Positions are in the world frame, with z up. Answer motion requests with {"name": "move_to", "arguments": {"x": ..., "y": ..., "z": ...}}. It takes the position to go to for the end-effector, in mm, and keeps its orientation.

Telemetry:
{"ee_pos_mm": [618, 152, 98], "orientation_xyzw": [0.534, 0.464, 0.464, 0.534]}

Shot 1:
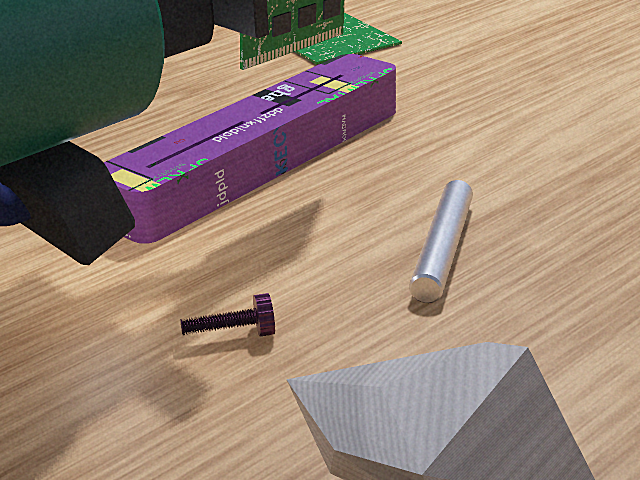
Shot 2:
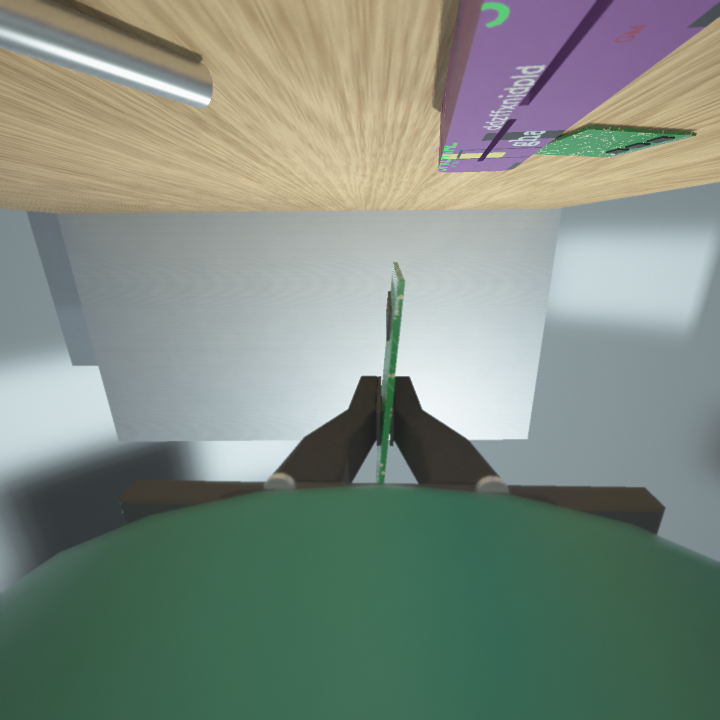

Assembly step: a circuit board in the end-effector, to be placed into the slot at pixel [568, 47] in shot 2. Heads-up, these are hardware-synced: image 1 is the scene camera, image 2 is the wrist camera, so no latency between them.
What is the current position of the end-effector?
[618, 152, 98]
